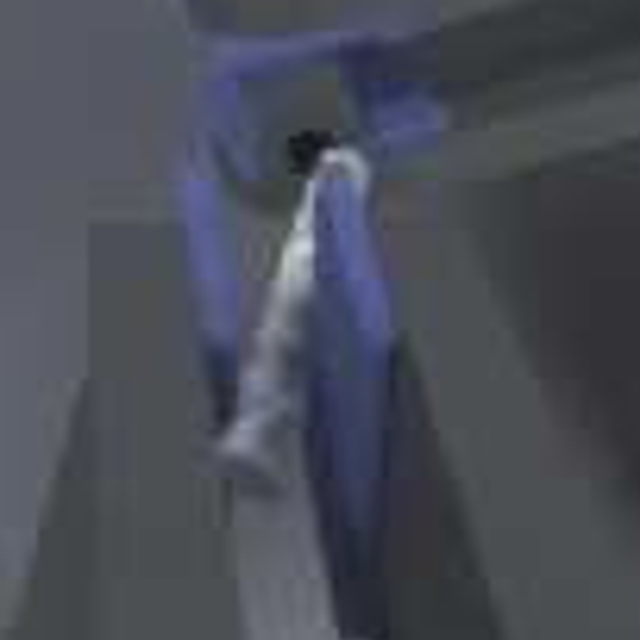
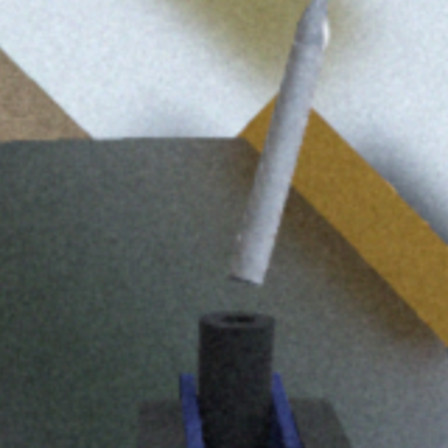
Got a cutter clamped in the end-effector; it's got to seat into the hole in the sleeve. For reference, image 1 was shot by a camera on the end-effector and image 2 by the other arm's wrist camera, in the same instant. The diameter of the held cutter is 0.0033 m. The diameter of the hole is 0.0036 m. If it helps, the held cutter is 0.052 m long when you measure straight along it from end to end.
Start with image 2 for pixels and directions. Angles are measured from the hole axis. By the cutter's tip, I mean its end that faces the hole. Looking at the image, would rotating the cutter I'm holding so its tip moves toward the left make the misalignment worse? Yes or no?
Yes

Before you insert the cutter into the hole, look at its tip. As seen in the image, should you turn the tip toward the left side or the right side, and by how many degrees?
The right side, 14.3 degrees

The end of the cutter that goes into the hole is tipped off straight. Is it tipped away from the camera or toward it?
toward

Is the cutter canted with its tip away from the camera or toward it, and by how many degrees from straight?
Tip toward the camera, 11.3°

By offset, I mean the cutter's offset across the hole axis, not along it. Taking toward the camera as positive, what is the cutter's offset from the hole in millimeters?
2 mm

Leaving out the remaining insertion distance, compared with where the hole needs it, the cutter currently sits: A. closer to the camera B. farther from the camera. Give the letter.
A
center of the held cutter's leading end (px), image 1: (342, 171)
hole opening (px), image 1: (310, 154)
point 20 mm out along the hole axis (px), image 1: (352, 309)
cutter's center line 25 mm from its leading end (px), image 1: (308, 280)
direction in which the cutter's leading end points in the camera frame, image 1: [0.19, -0.16, 0.97]
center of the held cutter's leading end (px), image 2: (243, 282)
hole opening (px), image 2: (237, 319)
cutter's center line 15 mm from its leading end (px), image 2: (286, 130)
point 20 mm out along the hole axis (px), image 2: (242, 109)
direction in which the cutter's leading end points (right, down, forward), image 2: [-0.28, 0.96, 0.04]
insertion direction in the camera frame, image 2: [-0.01, 0.98, 0.21]
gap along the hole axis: 4 mm
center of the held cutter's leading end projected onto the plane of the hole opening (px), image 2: (242, 323)
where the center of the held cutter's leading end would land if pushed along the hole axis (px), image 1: (334, 145)
